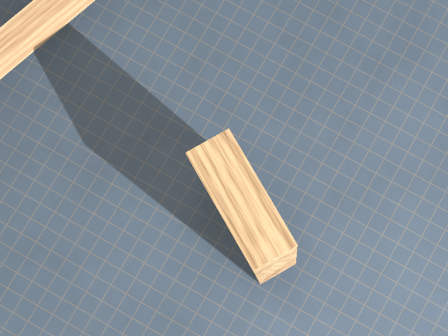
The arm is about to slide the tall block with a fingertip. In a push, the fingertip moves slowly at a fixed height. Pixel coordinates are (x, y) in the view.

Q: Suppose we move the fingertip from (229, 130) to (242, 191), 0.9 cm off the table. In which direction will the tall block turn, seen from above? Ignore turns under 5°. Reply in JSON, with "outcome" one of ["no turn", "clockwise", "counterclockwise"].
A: {"outcome": "no turn"}
